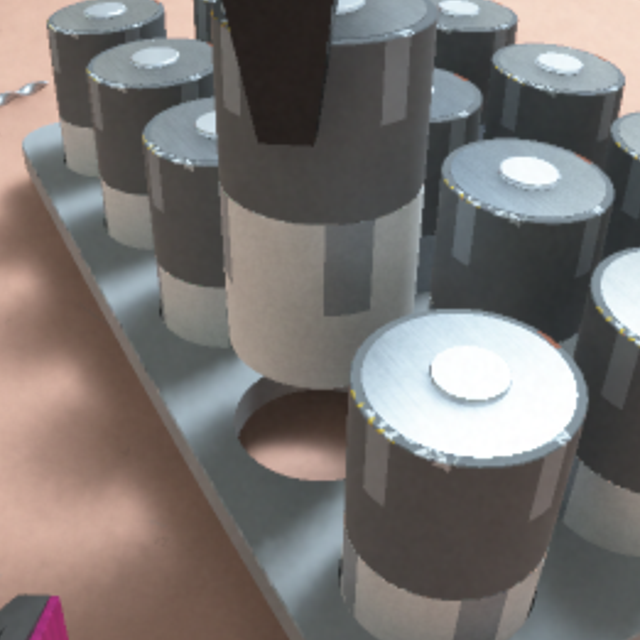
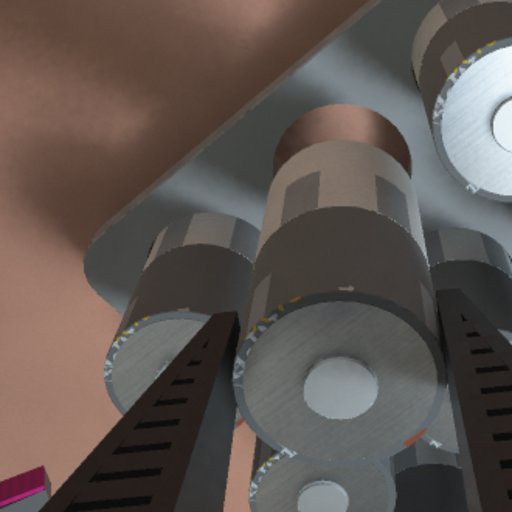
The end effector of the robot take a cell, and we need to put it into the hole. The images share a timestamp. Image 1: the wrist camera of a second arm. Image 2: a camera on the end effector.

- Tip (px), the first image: (320, 329)
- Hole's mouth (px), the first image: (320, 417)
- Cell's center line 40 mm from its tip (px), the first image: (322, 129)
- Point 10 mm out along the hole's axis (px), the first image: (321, 378)
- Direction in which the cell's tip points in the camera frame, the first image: [-0.02, 0.70, 0.71]
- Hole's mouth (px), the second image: (342, 169)
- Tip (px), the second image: (342, 208)
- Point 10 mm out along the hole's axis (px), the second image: (342, 186)
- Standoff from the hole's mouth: 22 mm
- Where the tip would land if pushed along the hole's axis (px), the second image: (342, 169)
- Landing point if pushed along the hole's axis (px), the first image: (319, 417)
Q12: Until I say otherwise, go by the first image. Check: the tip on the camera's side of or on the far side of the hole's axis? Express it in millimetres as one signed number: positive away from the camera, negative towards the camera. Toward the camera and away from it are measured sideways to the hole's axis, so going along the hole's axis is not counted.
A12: 0
